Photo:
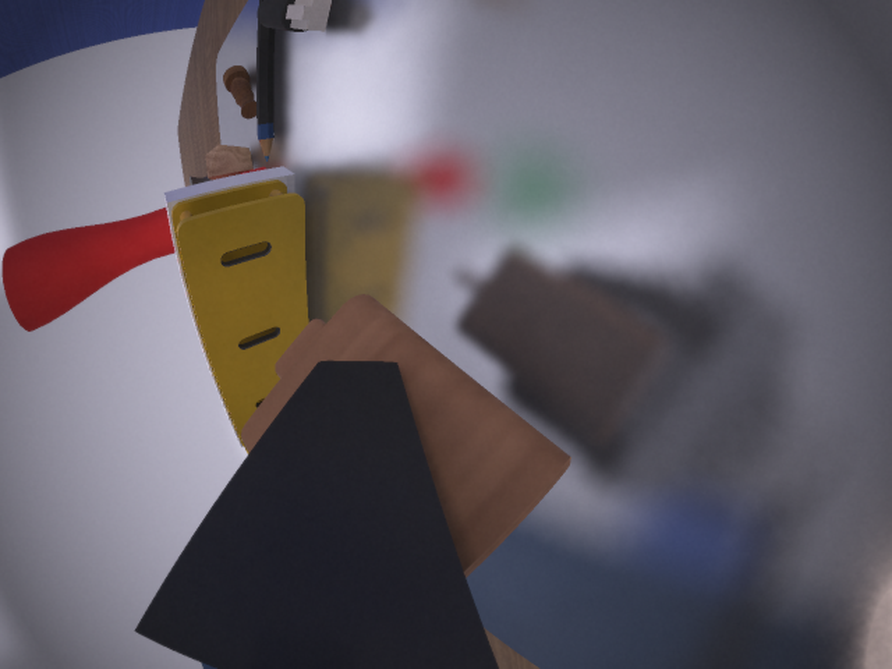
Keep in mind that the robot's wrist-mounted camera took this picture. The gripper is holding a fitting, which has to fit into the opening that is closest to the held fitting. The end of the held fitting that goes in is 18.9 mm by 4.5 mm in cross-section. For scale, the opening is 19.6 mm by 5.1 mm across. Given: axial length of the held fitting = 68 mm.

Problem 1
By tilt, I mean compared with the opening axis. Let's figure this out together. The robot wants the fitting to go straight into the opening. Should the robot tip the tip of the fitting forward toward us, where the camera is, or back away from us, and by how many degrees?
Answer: Forward toward us, 2 degrees.

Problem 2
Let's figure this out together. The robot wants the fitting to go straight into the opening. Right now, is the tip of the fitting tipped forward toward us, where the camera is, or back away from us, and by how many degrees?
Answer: Back away from us, 2 degrees.

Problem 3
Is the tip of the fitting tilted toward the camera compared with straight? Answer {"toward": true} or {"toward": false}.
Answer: {"toward": false}

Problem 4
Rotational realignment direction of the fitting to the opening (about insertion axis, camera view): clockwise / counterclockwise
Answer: clockwise

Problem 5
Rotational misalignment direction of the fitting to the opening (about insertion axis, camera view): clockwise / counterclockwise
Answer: counterclockwise

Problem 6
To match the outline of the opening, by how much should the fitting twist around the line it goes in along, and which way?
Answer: Clockwise, 38°.

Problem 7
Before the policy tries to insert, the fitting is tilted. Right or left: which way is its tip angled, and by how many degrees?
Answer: Left, 2 degrees

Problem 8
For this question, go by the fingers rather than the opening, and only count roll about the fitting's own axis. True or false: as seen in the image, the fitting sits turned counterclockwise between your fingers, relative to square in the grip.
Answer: True

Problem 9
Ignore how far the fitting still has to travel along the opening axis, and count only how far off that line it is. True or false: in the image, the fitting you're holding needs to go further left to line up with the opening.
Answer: False

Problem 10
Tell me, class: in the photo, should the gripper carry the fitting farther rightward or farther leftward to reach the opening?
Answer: It should carry it farther rightward.

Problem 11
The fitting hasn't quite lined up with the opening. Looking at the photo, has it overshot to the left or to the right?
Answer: It has overshot to the left.

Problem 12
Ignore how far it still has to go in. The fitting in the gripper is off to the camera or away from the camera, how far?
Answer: To the camera, 1.4 mm.

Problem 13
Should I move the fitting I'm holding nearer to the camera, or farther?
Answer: I should move it farther.
